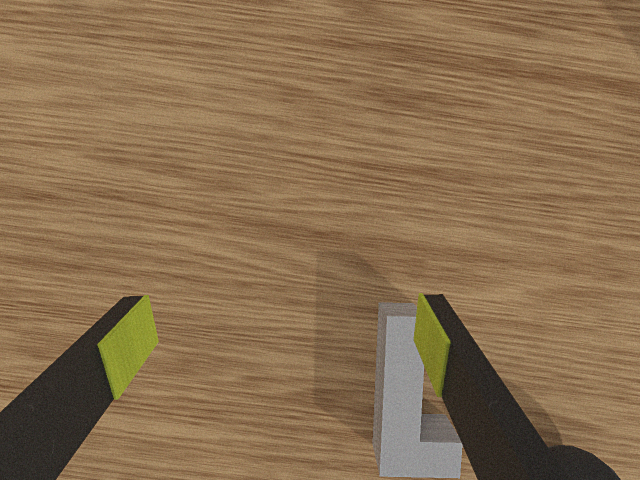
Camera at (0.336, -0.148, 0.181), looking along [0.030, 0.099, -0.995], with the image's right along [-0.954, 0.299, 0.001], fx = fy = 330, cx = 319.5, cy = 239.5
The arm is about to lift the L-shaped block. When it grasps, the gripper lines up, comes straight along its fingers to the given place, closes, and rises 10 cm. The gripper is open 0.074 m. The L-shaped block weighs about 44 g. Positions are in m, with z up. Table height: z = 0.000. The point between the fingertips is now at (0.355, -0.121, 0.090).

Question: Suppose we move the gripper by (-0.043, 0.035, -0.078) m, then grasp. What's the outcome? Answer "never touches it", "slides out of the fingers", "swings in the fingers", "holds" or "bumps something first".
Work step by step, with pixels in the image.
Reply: Open fingertips: (327, 305) and (468, 304)
Their height above the table: 0.012 m
Way in: clear.
The fingers overlap it by 0.014 m from their tips.
Width at the pads: 0.018 m
Once gripped, the pads press on it head-on.
Weight: about 44 g
Center of mass: (404, 398)
The pads can hold that.
Answer: holds
